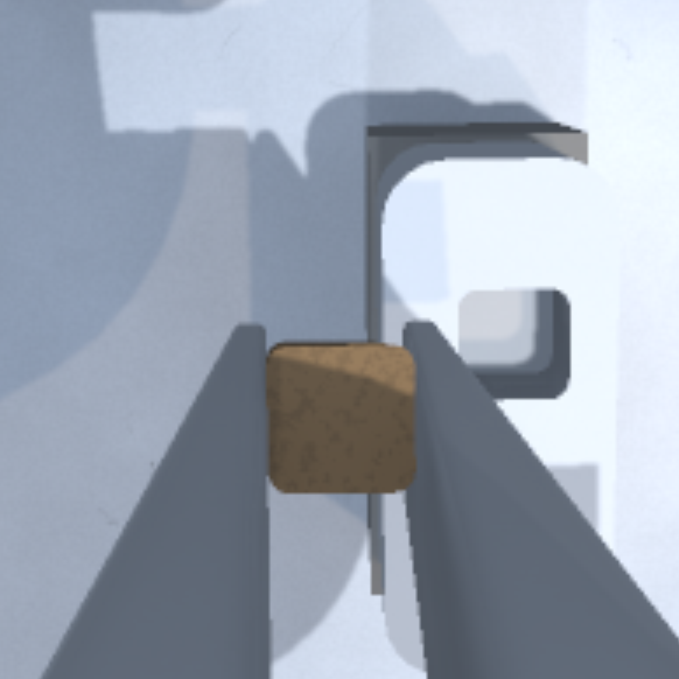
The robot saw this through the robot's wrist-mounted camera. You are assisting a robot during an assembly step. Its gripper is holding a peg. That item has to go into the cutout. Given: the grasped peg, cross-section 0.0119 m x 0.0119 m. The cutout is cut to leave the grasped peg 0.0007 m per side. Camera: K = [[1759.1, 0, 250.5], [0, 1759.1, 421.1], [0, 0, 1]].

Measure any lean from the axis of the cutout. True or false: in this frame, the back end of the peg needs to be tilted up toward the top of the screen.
False

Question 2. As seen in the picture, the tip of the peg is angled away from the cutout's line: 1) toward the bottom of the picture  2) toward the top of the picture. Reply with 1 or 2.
1

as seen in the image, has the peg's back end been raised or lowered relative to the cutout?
it's been raised.

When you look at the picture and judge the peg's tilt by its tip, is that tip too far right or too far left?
The tip is too far left.

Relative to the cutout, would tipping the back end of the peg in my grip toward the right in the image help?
No

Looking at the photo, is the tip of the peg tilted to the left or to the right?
To the left.

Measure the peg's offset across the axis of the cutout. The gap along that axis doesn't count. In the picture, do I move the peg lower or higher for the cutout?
Move it higher in the picture.

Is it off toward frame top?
No

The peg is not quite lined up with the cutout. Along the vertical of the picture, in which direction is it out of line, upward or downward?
Downward

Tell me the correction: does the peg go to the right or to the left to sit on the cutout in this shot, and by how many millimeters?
To the right, 22 millimeters
